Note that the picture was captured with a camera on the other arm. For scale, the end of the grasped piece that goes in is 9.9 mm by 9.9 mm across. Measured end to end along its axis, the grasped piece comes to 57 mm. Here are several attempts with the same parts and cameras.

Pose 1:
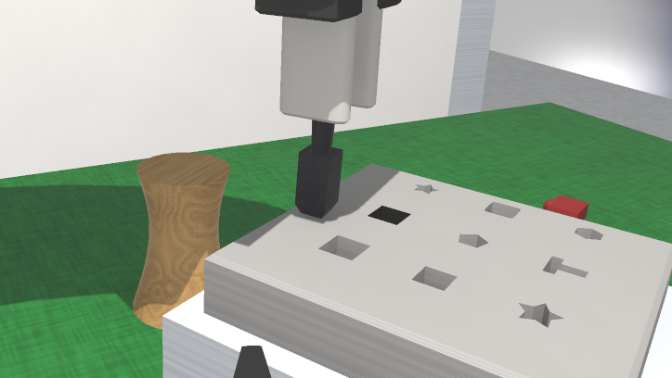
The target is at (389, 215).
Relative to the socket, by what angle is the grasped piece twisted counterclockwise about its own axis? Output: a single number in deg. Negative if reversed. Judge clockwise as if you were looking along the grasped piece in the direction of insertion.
+7
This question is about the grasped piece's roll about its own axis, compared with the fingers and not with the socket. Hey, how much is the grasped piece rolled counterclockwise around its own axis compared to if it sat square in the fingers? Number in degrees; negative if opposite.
0
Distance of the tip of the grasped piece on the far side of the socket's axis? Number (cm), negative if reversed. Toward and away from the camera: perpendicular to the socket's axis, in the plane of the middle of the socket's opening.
-0.6
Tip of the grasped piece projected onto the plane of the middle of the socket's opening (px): (315, 216)
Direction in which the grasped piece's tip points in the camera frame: [-0.08, 0.94, 0.33]

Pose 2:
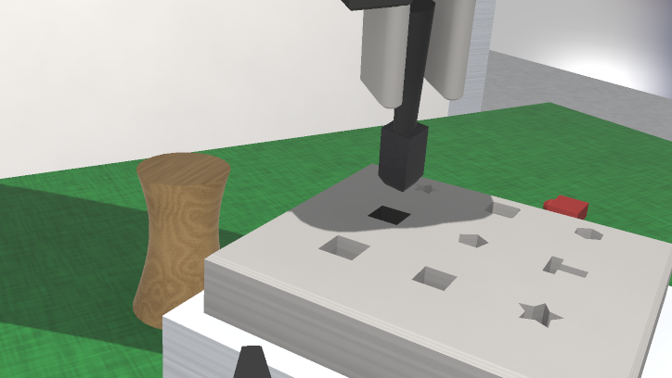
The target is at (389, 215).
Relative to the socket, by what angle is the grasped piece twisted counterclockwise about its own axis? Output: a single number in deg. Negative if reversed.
-9
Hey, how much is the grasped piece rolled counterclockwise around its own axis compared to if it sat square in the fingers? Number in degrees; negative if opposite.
+32
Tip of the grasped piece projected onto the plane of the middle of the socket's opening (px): (396, 215)
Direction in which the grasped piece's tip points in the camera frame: [-0.01, 0.86, 0.51]

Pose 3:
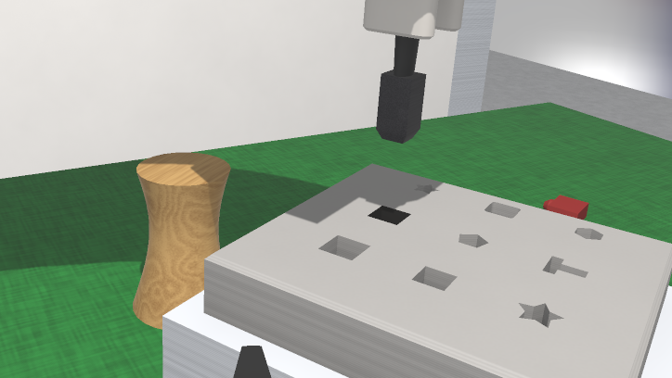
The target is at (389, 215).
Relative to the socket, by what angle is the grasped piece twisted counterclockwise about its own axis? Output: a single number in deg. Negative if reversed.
0
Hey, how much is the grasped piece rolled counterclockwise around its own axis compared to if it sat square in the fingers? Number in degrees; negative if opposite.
0
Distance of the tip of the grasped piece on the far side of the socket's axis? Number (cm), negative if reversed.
0.0
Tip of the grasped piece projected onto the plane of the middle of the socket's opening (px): (389, 215)
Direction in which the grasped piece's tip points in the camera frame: [-0.06, 0.95, 0.32]

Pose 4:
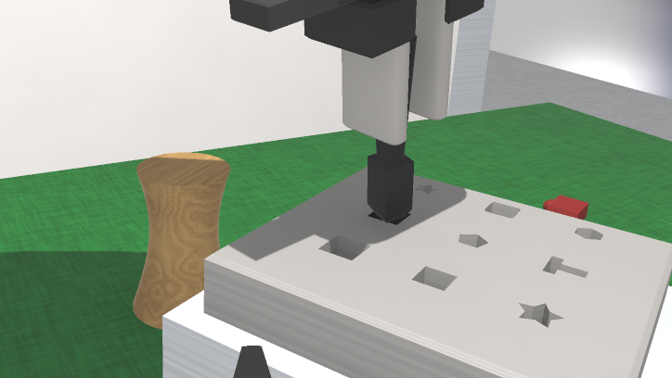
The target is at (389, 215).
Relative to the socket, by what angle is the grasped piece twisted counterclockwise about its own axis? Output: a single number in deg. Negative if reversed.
-28
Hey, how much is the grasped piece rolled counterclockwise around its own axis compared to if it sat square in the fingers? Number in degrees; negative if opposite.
-17
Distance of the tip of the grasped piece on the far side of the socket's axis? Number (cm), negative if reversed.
-0.2
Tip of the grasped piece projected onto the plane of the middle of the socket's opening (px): (388, 217)
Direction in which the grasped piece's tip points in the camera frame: [0.03, 0.88, 0.48]

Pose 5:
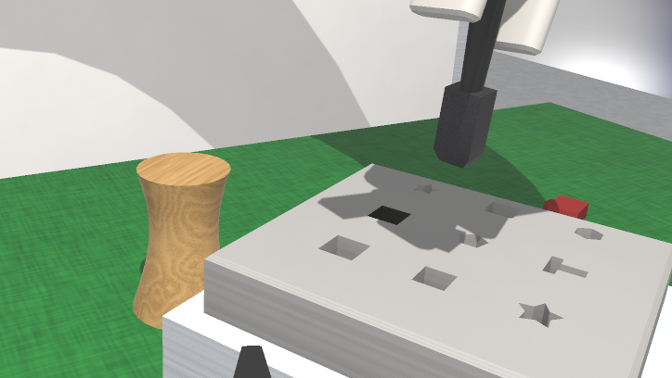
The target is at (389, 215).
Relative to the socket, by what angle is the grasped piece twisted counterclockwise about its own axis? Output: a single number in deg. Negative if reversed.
-4
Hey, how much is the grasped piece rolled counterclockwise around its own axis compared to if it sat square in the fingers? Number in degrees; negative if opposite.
+23
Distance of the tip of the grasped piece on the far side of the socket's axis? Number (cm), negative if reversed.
-2.5
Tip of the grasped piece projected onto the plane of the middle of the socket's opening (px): (443, 259)
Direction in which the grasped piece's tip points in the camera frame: [-0.11, 0.93, 0.36]

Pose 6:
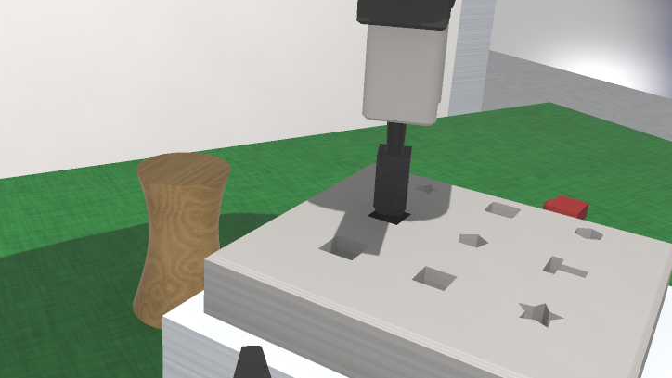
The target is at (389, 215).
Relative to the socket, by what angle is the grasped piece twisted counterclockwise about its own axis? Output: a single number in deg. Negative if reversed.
+23
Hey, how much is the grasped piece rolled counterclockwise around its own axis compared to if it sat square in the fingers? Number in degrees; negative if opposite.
+3
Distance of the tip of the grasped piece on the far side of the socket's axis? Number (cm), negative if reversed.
0.0
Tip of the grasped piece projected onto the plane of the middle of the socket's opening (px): (389, 215)
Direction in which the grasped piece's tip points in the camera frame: [-0.04, 0.94, 0.35]

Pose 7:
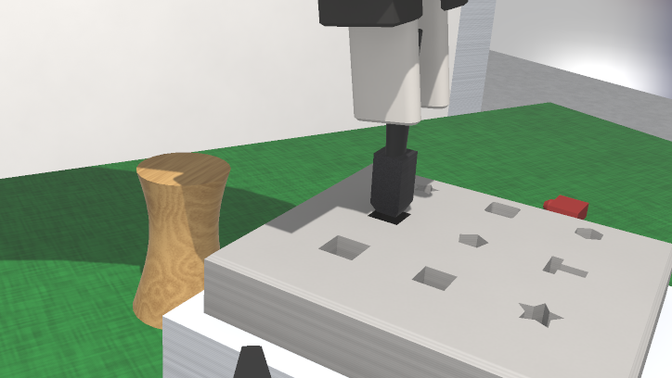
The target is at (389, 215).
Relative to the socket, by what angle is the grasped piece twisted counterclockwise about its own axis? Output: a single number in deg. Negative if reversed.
-2
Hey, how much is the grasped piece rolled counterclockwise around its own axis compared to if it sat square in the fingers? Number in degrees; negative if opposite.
0
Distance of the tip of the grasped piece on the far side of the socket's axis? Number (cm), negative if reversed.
+0.3
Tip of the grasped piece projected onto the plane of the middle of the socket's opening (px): (390, 211)
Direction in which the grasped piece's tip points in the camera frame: [-0.04, 0.93, 0.36]
